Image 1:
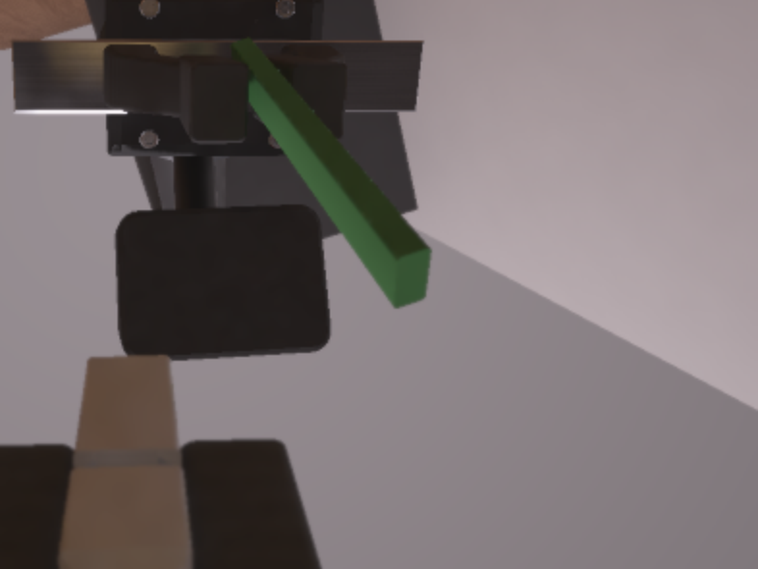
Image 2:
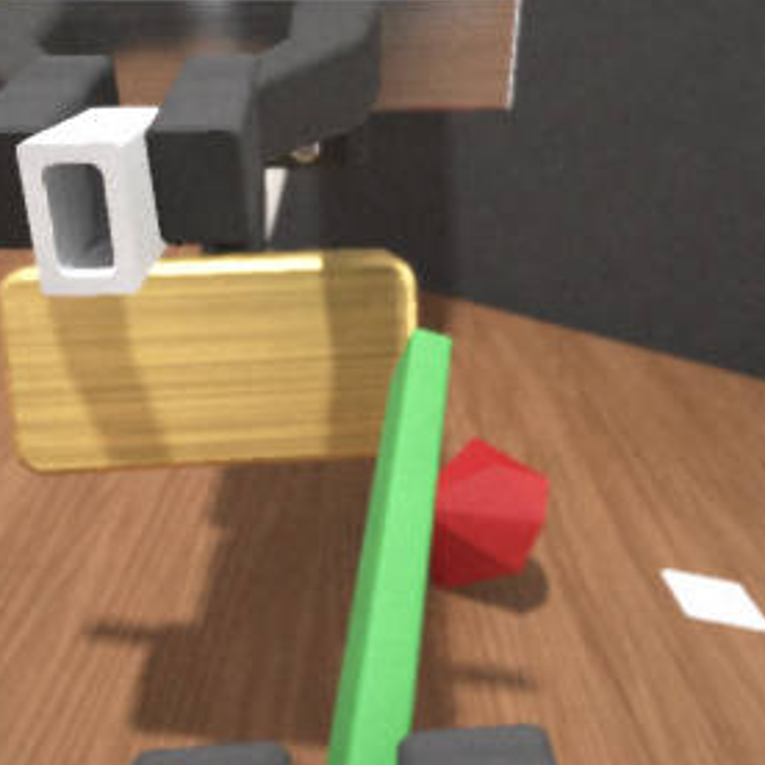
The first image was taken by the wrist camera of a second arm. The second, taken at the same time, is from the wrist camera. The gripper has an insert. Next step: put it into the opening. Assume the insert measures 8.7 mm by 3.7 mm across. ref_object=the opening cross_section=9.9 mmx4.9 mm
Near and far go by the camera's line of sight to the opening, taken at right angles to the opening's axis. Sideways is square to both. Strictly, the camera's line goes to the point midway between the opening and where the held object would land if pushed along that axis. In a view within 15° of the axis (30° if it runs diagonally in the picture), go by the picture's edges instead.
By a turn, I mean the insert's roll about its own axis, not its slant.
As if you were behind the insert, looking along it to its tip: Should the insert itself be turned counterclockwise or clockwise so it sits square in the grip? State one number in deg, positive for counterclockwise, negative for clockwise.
14
